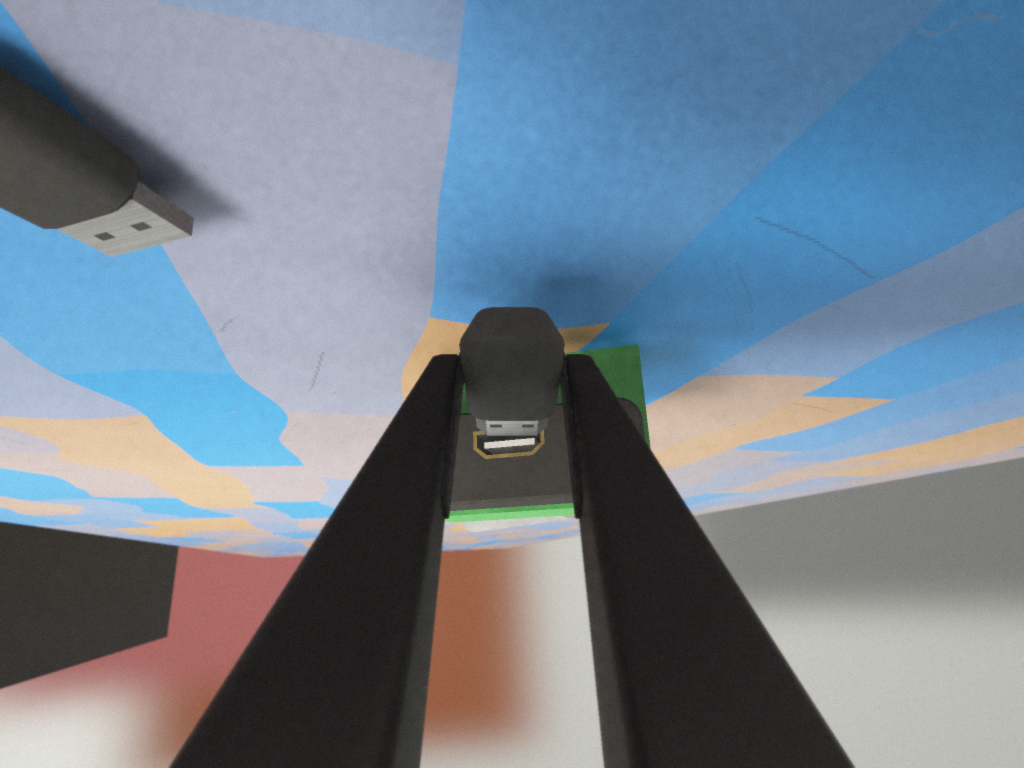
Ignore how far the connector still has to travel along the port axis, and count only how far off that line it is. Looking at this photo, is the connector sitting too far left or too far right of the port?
It's sitting too far right.
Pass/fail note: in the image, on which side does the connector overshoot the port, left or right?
Right
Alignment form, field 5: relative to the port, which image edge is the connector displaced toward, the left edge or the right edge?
Right edge
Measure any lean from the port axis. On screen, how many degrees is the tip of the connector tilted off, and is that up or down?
15°, down
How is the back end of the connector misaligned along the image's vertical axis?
Tilted up
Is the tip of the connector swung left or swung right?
It's swung left.
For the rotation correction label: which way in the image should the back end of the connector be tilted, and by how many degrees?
Left, 13°
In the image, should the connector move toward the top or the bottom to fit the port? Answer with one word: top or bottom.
bottom
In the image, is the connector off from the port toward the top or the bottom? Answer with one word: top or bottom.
top
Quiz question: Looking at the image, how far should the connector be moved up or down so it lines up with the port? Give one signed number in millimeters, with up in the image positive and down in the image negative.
-1.4 mm
